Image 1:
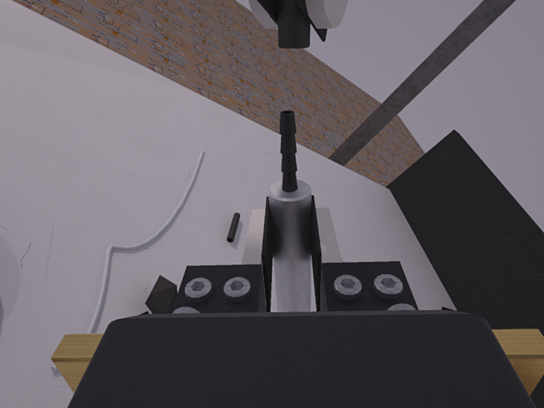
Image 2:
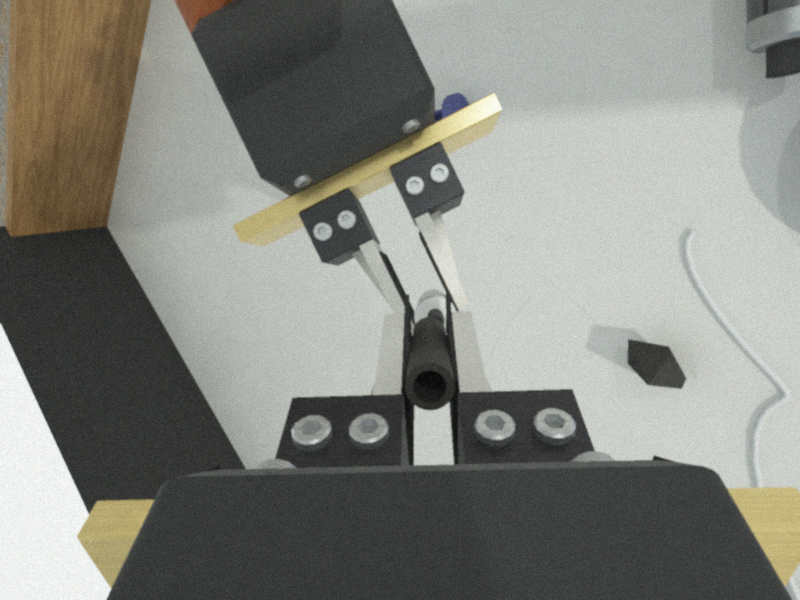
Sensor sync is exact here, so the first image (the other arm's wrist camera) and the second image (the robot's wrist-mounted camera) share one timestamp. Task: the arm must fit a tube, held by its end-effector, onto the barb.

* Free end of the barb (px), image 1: (287, 112)
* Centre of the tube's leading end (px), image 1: (293, 47)
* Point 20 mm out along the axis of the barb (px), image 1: (284, 24)
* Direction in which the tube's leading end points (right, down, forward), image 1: [0.01, 0.88, 0.47]
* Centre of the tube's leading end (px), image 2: (429, 332)
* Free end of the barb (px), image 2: (436, 322)
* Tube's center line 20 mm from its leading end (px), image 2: (429, 354)
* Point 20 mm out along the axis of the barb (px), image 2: (437, 330)
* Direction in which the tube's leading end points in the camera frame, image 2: [0.05, -0.15, 0.99]
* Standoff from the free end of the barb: 15.1 mm
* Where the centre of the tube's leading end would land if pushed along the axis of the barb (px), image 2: (429, 326)
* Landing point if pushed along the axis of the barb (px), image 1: (295, 111)

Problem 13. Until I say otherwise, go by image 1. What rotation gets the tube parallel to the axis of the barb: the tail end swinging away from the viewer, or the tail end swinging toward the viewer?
Toward

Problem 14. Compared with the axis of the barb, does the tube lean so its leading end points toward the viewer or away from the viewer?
Toward

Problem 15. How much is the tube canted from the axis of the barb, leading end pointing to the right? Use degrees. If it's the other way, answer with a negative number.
-2.2
